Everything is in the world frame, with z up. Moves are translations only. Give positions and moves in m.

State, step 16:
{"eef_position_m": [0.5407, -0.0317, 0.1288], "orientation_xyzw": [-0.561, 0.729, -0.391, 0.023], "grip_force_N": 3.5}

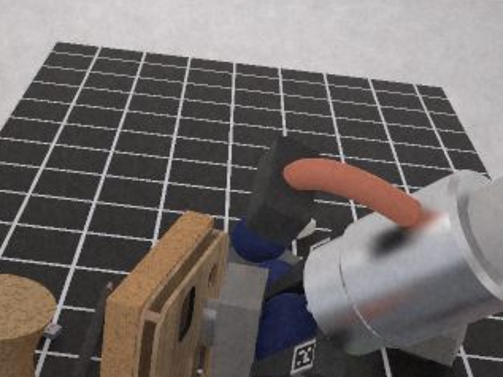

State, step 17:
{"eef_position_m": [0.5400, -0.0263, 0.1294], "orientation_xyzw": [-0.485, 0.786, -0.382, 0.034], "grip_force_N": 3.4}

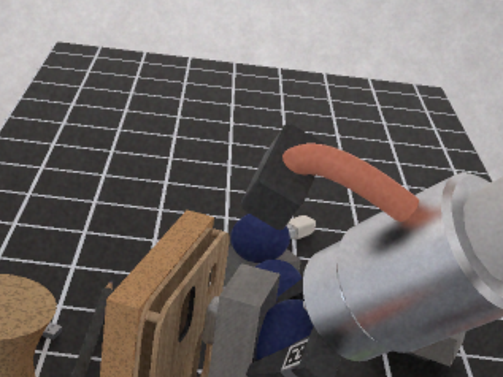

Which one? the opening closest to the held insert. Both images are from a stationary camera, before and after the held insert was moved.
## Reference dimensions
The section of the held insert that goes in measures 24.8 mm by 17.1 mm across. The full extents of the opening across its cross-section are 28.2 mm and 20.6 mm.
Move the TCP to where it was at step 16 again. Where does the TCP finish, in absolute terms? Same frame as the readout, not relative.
[0.5407, -0.0317, 0.1288]
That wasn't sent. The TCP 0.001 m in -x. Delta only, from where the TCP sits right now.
[-0.0010, 0.0000, 0.0000]
